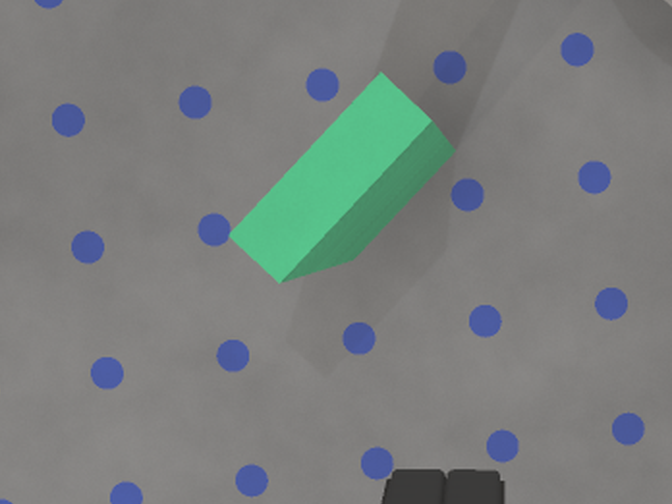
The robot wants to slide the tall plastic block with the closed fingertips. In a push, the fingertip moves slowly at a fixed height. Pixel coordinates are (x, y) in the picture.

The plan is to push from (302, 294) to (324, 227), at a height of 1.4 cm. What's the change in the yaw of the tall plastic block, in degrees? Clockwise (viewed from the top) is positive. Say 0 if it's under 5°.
9
